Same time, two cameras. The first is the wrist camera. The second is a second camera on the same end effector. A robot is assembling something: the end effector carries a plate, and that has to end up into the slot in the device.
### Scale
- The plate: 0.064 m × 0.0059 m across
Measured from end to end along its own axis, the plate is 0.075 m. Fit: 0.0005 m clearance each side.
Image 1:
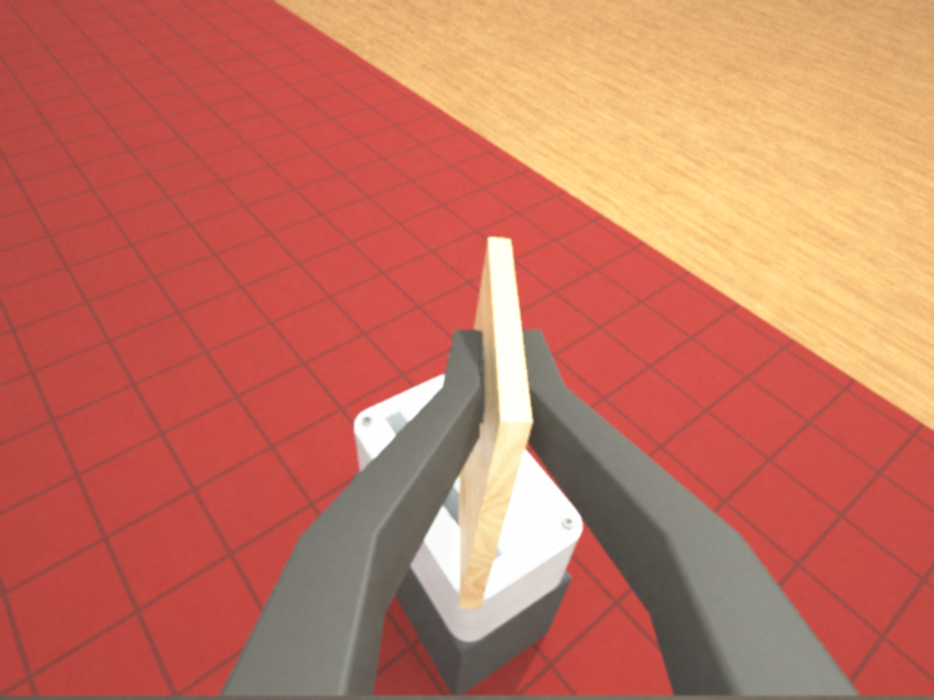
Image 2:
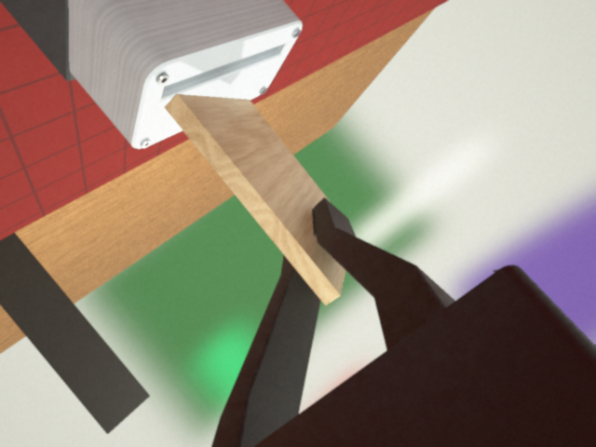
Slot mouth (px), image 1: (438, 479)
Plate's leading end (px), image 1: (468, 506)
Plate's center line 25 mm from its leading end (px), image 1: (478, 454)
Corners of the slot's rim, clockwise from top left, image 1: (382, 416), (399, 408), (503, 553), (485, 565)
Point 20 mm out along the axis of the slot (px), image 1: (439, 446)
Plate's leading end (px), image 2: (214, 102)
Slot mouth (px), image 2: (231, 68)
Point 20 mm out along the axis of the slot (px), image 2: (264, 107)
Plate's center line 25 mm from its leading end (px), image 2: (258, 156)
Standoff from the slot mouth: 10 mm
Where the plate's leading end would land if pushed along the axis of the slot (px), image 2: (197, 80)
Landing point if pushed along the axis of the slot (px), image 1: (466, 521)

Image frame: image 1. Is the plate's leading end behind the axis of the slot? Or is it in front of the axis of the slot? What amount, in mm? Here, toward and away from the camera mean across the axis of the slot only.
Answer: 14 mm in front

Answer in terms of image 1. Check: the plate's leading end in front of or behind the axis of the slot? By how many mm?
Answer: 14 mm in front

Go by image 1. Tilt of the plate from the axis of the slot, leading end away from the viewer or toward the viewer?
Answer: Toward

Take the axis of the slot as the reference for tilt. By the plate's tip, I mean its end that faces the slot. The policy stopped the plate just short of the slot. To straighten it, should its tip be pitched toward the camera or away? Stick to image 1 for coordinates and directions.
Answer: Its tip should be pitched away from the camera.

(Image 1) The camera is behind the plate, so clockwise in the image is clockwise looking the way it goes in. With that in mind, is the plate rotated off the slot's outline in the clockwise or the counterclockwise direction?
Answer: It's rotated off in the clockwise direction.

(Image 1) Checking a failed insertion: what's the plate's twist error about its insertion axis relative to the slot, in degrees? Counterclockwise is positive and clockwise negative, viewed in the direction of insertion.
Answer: -33°

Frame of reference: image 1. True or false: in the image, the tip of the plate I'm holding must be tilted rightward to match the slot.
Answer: True

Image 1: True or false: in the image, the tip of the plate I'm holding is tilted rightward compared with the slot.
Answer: False

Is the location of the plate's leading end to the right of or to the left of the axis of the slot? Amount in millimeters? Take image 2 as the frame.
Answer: 13 mm left
